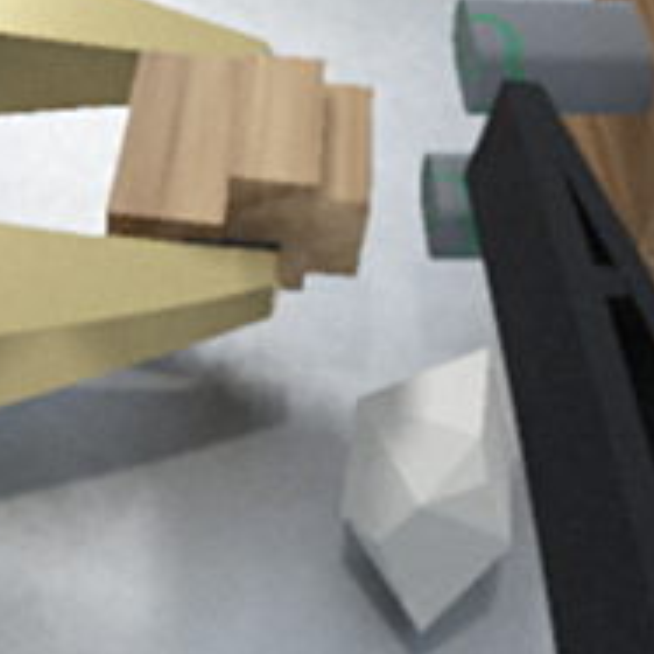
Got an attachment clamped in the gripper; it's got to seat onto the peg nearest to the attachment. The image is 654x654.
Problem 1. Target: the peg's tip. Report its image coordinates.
x=428, y=205

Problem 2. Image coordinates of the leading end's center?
x=365, y=181

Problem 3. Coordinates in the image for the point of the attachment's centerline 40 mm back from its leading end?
x=145, y=159

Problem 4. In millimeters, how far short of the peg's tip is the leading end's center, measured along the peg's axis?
12.8 mm

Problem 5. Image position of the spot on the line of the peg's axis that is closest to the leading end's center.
x=360, y=205

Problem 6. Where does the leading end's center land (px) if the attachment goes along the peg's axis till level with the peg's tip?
x=435, y=181

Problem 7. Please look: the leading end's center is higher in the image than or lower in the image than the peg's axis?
higher

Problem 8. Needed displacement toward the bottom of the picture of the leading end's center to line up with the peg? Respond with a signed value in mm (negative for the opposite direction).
+4.4

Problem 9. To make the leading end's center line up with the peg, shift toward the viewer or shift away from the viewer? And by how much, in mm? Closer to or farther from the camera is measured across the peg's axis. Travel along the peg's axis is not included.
Hard to tell from this view: probably between 0.0 mm and 14.0 mm away. A closer look or another angle would help.

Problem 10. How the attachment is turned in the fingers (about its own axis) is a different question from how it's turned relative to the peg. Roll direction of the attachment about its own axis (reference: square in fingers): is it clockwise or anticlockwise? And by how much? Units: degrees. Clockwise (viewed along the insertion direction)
0.0°

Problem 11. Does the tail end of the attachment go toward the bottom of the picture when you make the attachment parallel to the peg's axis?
yes

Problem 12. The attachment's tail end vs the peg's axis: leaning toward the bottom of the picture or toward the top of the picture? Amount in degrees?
up, 4.5°

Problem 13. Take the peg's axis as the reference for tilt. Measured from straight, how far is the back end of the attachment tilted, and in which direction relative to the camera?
3.8°, away from the camera

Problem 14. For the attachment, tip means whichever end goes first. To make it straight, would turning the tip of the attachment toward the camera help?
No
